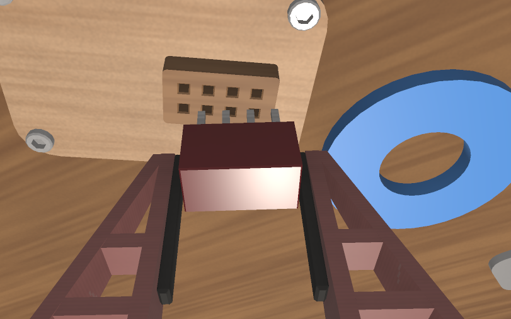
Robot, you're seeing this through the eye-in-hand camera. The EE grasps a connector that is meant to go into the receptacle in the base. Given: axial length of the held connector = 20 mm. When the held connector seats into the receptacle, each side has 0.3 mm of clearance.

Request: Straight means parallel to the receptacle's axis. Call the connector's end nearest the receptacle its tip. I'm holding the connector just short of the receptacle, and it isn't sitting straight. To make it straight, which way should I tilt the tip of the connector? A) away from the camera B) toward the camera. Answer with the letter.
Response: B
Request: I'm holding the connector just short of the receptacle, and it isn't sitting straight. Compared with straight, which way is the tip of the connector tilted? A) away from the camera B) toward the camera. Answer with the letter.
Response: A
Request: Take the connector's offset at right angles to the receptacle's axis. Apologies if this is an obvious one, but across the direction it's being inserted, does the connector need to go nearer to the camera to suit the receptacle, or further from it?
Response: nearer
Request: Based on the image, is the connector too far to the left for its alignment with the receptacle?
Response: No
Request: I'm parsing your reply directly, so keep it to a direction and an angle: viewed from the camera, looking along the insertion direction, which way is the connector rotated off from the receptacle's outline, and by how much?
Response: counterclockwise 6°
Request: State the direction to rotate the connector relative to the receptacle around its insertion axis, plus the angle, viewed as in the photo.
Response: clockwise, 6°
